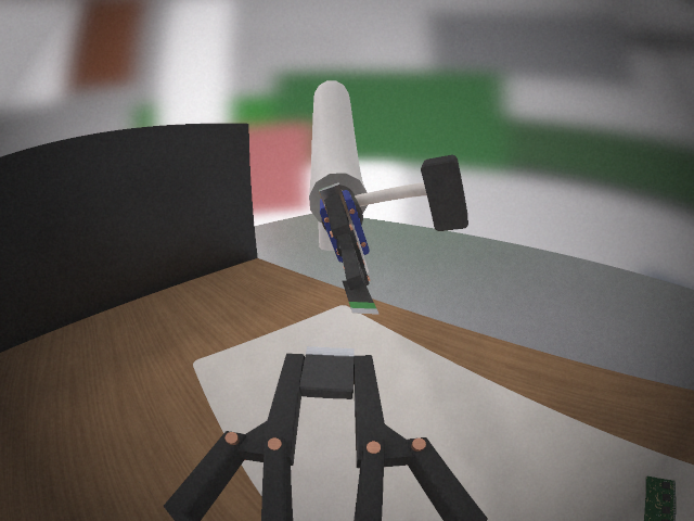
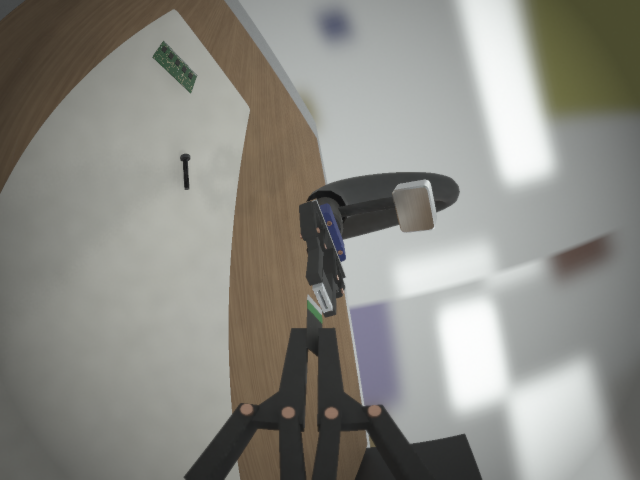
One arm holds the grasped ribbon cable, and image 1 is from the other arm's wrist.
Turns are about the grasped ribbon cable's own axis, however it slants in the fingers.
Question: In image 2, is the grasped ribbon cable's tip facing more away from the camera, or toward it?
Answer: Away
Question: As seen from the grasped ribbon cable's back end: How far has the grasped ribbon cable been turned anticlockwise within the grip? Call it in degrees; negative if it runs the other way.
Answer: 29
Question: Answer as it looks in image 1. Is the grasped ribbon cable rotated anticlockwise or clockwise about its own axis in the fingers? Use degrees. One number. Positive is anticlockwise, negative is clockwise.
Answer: -29
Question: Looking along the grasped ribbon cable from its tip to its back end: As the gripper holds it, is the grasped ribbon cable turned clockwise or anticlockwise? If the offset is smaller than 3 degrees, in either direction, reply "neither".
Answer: Clockwise
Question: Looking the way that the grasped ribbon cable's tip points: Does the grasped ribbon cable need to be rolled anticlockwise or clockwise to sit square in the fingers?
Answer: Clockwise
